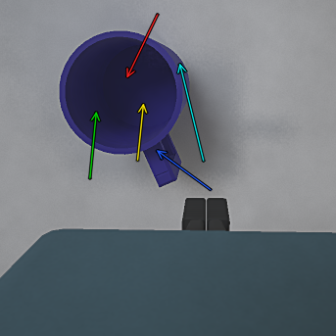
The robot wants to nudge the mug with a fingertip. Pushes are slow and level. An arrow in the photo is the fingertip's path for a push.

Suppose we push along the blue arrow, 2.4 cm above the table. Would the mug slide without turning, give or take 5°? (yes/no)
no

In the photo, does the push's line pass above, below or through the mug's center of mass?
Below it

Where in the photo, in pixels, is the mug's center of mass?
[139, 96]
